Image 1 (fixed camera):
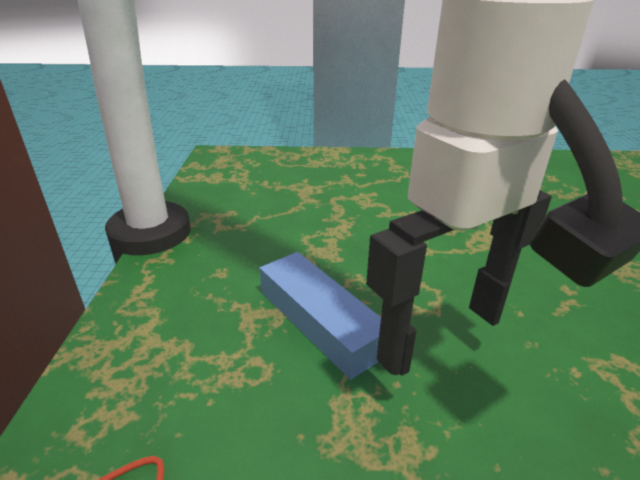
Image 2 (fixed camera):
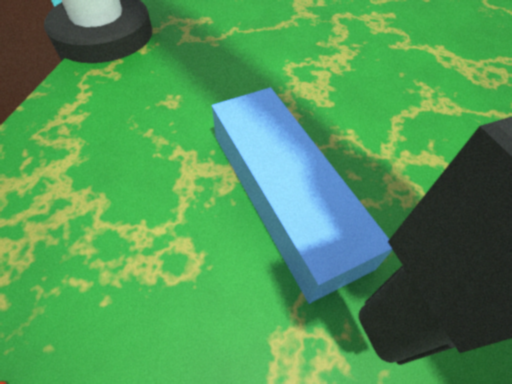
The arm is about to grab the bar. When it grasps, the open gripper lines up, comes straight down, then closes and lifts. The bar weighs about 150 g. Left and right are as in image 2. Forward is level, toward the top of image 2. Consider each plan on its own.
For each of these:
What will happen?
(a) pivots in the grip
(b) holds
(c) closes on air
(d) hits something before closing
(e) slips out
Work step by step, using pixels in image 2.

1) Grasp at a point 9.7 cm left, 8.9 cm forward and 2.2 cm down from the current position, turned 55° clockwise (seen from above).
Open fingertips: (202, 131) and (309, 190)
Their height above the table: 1.4 cm
Way in: a finger hits the bar at (304, 190).
Answer: d

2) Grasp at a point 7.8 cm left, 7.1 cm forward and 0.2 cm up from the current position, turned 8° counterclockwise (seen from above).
Open fingertips: (215, 186) and (347, 132)
Their height above the table: 3.7 cm
Way in: clear.
Between the pads: nothing. They close 0.8 cm short of it.
Answer: c

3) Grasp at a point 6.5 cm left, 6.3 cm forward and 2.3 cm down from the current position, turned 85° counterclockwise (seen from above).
Open fingertips: (284, 144) and (333, 259)
Their height above the table: 1.3 cm
Way in: a finger hits the bar at (318, 253).
Answer: d

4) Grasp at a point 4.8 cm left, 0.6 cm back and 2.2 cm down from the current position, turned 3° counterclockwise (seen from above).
Open fingertips: (273, 355) and (426, 284)
Their height above the table: 1.4 cm
Way in: clear.
Between the pads: nothing. They close 0.6 cm to the side of it.
Answer: c
